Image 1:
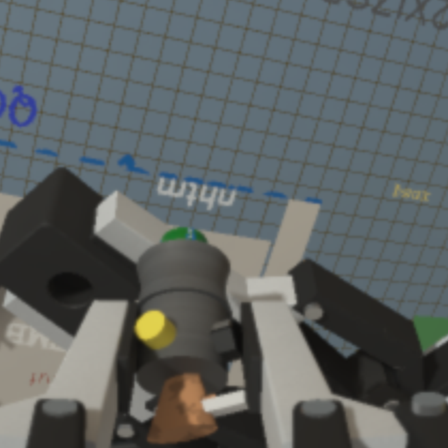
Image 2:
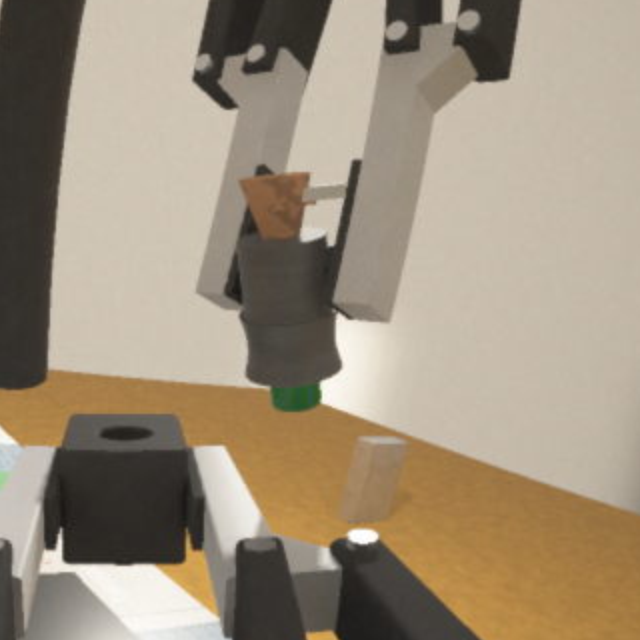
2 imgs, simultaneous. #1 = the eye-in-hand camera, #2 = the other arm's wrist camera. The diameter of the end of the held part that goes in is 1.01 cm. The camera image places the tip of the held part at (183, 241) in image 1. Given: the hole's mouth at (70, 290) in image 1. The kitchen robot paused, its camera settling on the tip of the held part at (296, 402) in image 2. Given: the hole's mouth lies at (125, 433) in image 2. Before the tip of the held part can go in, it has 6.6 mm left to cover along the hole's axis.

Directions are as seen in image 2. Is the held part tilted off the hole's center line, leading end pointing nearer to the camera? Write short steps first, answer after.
If it were straight, the held part would be seen about 77° from end-on
It's seen about 67° from end-on
Its rear end leans 77 - 67 = 10° nearer to the camera, so its leading end points further from the camera
So: no
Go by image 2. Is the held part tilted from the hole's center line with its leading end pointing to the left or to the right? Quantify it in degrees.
7° right
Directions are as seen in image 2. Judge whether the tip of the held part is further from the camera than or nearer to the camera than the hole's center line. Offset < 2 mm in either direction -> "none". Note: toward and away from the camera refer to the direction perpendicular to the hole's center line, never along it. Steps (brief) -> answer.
Image 2: leading end at (296, 402), hole at (125, 433)
Image 1: leading end at (183, 241), hole at (70, 290)
Let g be the gap along the axis, d the offset away from image 2's camera, and s the offset to the right in image 2
s ≈ 33.8 mm
In image 2 it looks 5.3 mm out along the axis: 0.97 g + 0.26 d - 0.03 s = 5.3
In image 1 it looks 21.2 mm across the axis (right is positive): -0.78 d + 0.62 s = 21.2
Solving: g = 6.6 mm, d = -0.3 mm
So: none
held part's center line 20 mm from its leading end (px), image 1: (183, 320)
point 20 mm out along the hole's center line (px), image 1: (57, 351)
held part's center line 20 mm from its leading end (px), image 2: (288, 305)
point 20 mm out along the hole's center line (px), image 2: (125, 334)
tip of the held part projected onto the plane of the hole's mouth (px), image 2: (295, 434)
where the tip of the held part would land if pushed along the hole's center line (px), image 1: (184, 223)
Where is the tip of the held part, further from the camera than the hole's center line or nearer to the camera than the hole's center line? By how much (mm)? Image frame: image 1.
24.3 mm nearer
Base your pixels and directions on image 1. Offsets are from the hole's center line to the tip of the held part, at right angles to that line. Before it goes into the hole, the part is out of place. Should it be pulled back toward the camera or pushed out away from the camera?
Pushed out
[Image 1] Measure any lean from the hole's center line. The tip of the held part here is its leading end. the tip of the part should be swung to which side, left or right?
right
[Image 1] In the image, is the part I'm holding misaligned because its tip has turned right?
No
